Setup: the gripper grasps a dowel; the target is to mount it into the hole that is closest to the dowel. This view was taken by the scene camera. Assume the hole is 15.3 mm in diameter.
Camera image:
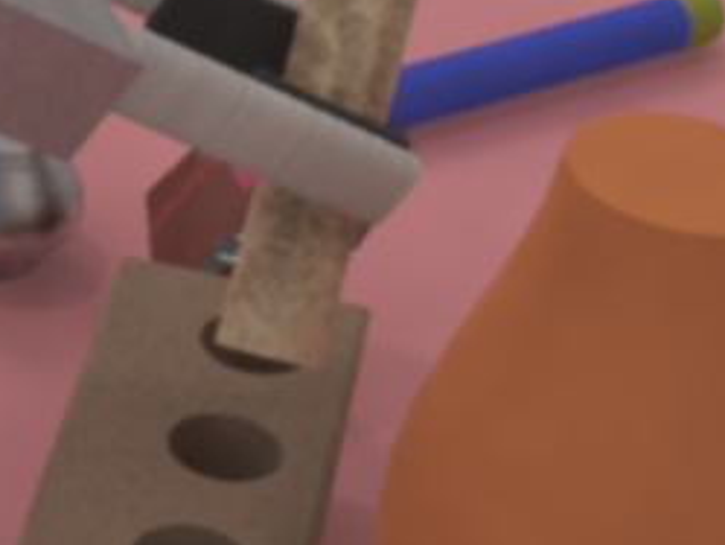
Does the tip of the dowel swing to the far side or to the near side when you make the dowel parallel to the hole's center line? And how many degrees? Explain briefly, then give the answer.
If it were straight, the dowel would be seen about 57° from end-on
It's seen about 88° from end-on
Its top leans 88 - 57 = 31° to the far side, so its tip points to the near side
Answer: 31° to the far side
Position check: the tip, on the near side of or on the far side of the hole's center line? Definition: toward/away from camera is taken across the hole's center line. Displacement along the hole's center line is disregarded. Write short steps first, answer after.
Tip at [268, 354], hole at [225, 447]
Gap along the axis ≈ 14.5 mm
Pushed straight in, it lands at [249, 446]
Its miss has a component of 5.6 px to the far side
Scale that way ≈ 4.34 px/mm
Offset = 5.6 / 4.34 = 1.3 mm
Answer: far side
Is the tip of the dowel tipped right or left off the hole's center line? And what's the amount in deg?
3° left
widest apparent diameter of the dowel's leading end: 108 px
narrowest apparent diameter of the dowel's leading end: 5 px
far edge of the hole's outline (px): [231, 415]
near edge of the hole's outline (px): [218, 480]
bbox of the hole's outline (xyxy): [166, 413, 283, 482]
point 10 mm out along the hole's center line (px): [237, 384]
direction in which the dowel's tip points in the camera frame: [-0.24, 0.96, 0.12]
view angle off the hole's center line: 56°
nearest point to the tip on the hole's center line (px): [242, 355]
